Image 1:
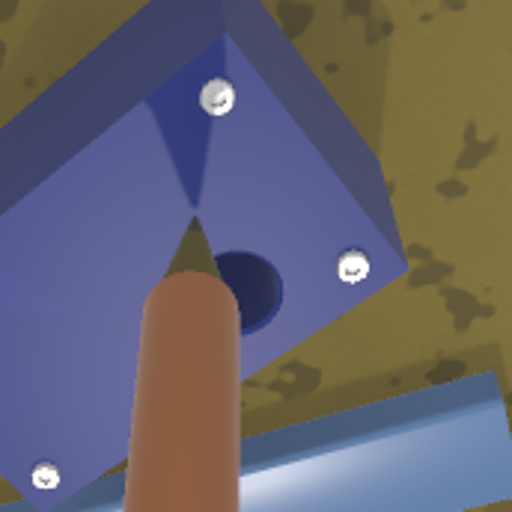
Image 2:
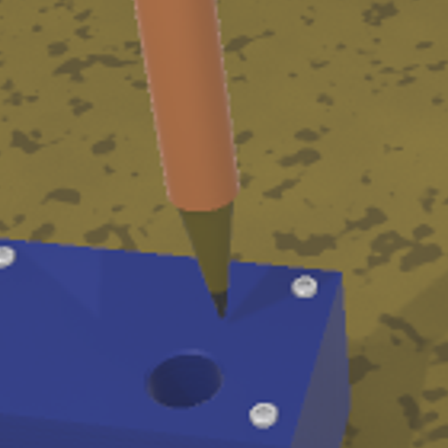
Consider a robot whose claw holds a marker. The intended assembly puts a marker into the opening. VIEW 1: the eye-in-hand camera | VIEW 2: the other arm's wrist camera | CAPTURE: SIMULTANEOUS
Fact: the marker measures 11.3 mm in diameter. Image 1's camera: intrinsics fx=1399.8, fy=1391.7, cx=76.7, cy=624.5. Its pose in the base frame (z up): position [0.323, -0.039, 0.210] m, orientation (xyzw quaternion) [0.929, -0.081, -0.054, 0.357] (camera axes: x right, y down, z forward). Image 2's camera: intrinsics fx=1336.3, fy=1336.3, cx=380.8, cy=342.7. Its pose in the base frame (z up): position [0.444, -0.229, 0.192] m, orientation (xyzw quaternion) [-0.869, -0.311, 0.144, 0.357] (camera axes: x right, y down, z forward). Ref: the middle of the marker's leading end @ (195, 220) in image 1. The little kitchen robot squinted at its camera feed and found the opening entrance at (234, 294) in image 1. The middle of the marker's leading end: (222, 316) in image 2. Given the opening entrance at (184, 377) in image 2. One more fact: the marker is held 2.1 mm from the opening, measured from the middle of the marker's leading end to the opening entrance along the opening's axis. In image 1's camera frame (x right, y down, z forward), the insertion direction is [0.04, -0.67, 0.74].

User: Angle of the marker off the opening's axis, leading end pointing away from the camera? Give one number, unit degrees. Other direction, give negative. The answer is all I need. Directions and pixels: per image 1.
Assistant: 1.8

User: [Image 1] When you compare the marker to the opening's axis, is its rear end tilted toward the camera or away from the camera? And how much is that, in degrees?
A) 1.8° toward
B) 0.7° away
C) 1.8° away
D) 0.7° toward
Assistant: A

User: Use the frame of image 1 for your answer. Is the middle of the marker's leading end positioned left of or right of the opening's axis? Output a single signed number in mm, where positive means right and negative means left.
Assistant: -4.6

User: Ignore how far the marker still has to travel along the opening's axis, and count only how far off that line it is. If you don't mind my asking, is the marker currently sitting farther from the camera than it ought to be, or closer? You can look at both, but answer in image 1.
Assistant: closer

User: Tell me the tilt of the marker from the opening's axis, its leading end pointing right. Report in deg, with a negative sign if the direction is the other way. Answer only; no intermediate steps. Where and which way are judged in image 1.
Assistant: 2.2

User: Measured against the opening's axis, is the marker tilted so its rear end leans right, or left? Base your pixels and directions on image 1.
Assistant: Left
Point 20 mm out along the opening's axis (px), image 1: (240, 372)
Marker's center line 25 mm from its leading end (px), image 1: (191, 311)
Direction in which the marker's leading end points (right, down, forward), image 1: [0.08, -0.65, 0.75]
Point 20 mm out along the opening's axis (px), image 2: (167, 287)
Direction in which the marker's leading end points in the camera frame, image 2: [0.03, 0.74, 0.67]
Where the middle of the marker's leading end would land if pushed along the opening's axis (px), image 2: (223, 325)
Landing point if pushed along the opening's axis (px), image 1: (195, 213)

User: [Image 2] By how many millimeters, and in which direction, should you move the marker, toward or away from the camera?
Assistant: 10.9 mm toward the camera

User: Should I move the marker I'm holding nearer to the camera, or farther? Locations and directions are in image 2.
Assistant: I should move it nearer.
